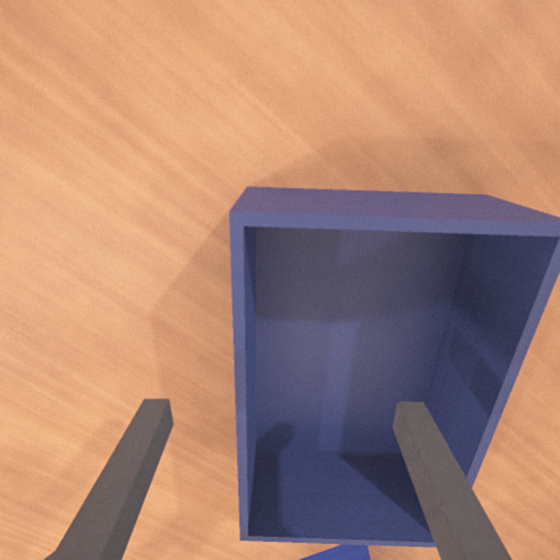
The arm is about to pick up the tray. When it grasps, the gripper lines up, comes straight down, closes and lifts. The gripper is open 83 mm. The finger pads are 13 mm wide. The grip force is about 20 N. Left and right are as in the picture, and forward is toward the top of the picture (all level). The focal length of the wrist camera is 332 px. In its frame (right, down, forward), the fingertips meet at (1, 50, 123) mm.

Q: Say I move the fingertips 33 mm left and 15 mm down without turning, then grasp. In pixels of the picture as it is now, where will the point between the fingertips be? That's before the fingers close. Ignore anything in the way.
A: (204, 386)

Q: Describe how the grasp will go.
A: It's held firmly, and lifts cleanly.

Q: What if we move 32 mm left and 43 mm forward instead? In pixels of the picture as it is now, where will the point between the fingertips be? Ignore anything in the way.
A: (184, 311)
